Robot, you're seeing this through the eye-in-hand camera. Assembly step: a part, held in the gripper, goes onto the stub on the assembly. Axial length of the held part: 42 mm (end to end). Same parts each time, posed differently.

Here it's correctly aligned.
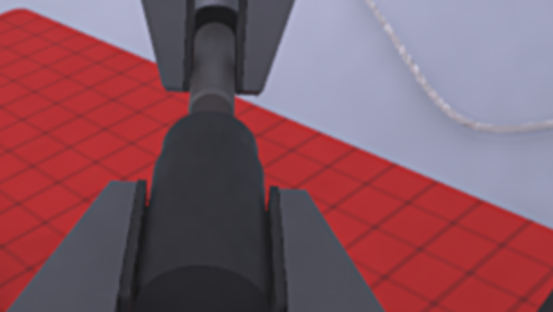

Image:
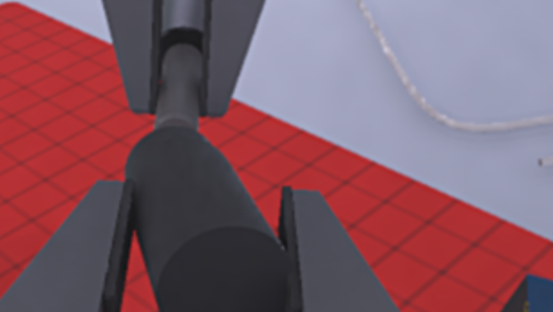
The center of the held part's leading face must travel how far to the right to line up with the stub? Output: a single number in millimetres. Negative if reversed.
-0.1
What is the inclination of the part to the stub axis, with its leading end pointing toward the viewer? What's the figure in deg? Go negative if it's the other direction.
-14
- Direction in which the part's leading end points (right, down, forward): [-0.20, -0.36, 0.91]

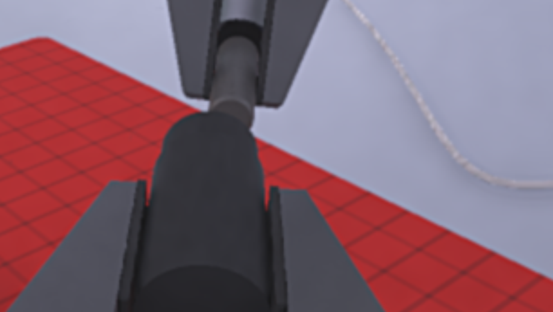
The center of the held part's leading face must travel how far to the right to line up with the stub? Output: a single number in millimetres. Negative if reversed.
2.9
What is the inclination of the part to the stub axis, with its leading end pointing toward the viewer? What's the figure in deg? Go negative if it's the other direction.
3
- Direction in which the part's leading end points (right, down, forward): [0.03, -0.54, 0.84]

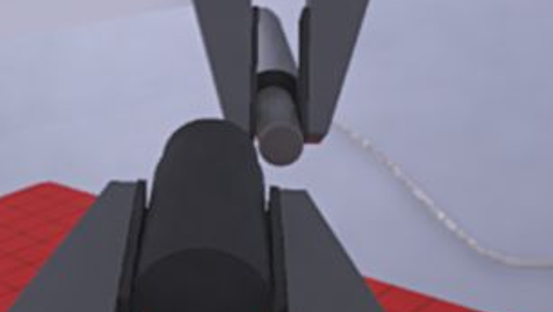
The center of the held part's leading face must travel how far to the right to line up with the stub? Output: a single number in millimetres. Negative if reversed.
12.9
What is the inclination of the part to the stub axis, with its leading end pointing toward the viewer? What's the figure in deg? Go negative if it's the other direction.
10
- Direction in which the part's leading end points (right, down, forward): [0.03, -0.46, 0.89]

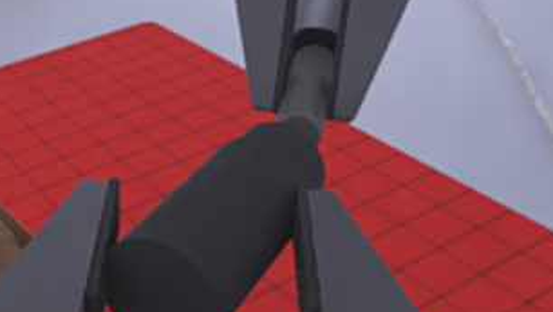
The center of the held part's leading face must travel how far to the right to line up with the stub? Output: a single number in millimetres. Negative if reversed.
1.7
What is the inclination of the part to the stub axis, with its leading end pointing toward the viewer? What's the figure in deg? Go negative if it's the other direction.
0
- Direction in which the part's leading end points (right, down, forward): [0.46, -0.42, 0.78]

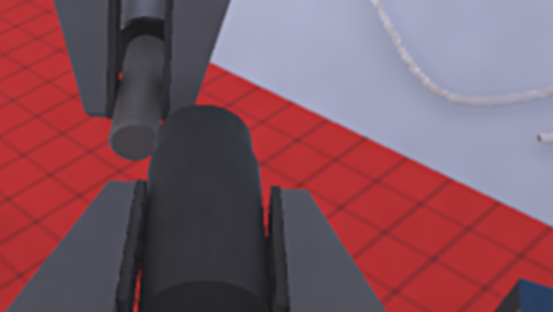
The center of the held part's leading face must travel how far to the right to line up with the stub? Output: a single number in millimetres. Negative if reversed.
-12.2
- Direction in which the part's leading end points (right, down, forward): [0.00, -0.61, 0.79]

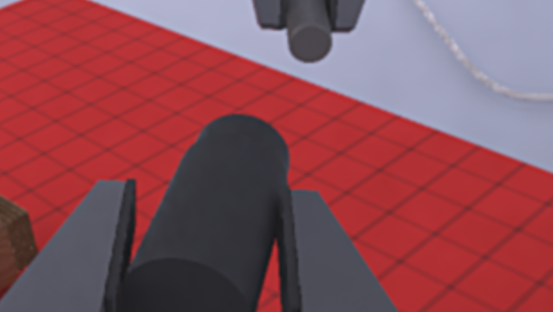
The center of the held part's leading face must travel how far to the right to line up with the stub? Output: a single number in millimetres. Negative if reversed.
14.1
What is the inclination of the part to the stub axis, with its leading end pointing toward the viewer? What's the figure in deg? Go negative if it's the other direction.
-3
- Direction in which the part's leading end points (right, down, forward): [0.22, -0.51, 0.83]

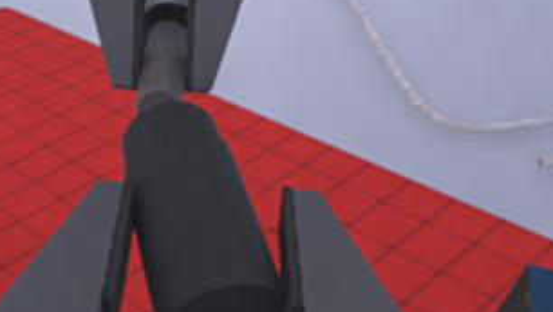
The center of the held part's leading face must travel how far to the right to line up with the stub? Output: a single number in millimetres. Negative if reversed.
-2.8
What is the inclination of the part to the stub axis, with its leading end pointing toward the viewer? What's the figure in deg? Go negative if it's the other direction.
6
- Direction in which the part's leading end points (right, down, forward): [-0.21, -0.64, 0.74]
